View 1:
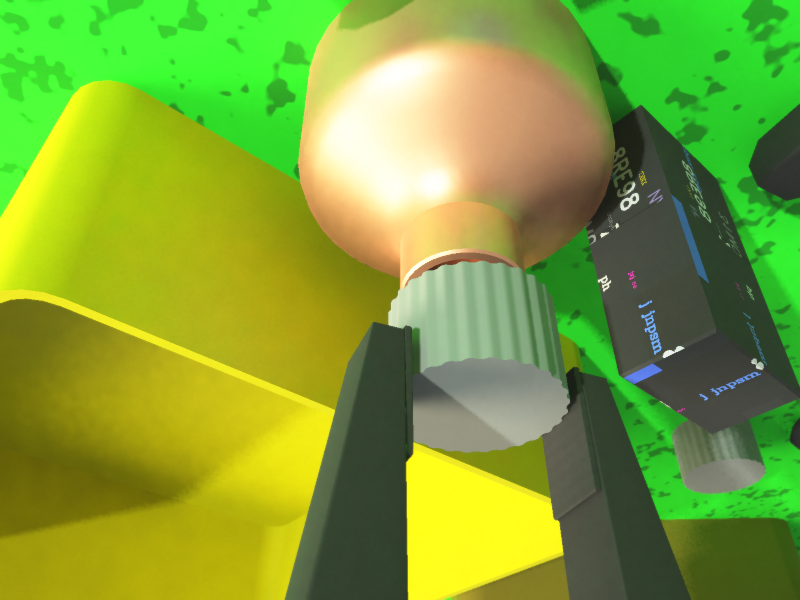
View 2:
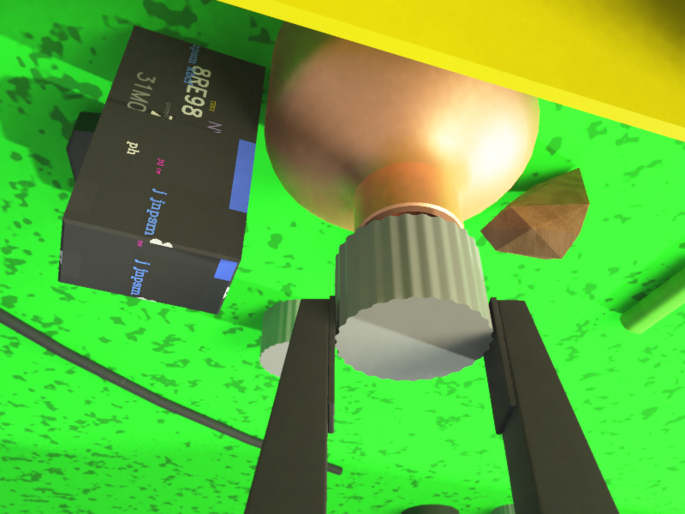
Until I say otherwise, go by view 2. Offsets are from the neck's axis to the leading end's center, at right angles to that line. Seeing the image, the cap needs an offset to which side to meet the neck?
The right
